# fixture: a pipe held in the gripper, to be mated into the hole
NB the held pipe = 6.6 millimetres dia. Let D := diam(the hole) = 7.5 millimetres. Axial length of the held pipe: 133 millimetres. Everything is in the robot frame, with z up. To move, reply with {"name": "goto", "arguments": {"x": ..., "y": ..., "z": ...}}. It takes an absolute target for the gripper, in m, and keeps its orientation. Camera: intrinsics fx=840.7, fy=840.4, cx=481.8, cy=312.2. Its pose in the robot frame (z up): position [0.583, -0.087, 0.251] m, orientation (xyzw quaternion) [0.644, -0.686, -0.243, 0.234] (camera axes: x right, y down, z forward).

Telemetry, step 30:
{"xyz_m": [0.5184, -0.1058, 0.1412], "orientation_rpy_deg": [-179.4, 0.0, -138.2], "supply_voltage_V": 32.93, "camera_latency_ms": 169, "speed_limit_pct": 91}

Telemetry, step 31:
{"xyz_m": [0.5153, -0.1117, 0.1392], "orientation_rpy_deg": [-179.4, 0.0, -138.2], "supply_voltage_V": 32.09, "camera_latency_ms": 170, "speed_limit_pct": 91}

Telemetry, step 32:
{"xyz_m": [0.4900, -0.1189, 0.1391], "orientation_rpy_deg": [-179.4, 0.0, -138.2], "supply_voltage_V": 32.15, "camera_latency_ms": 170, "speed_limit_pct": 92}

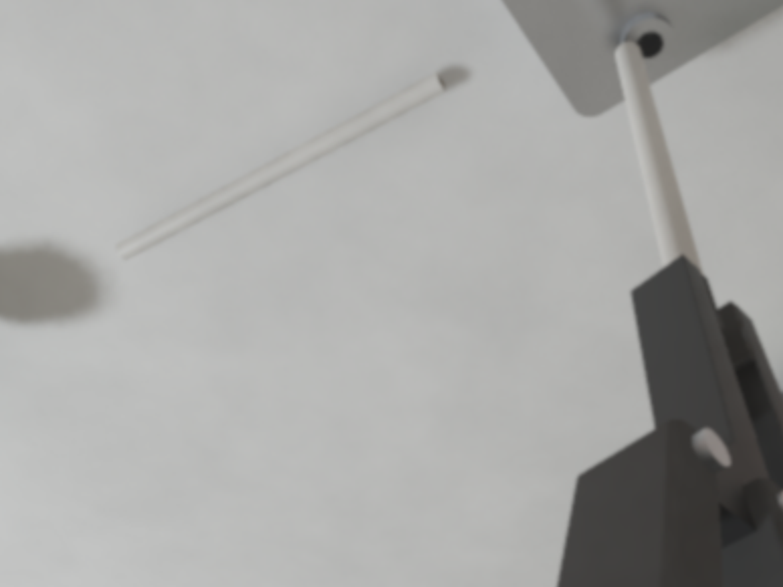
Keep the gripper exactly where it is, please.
{"name": "goto", "arguments": {"x": 0.4900, "y": -0.1189, "z": 0.1391}}
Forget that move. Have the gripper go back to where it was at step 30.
{"name": "goto", "arguments": {"x": 0.5184, "y": -0.1058, "z": 0.1412}}
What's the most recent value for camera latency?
170 ms
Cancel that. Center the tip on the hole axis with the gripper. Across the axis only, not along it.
{"name": "goto", "arguments": {"x": 0.4915, "y": -0.1248, "z": 0.1391}}
